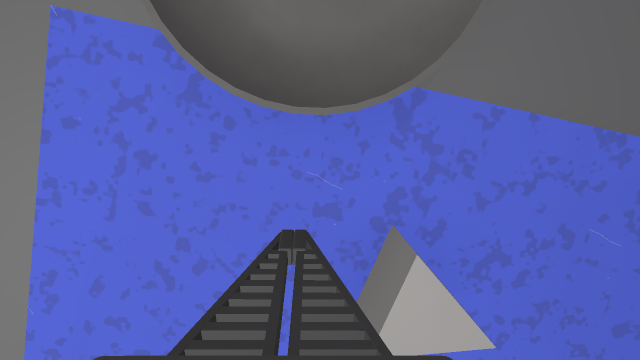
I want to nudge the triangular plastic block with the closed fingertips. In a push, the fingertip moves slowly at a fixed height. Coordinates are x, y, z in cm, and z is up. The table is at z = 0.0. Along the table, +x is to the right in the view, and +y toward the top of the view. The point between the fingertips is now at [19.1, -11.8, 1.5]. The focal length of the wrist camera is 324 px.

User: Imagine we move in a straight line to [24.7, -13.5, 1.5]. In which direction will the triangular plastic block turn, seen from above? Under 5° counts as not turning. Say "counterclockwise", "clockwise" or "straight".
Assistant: clockwise

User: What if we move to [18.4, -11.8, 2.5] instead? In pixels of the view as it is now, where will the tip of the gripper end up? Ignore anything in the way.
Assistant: [277, 244]

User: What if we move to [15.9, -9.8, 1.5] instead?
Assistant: [228, 197]
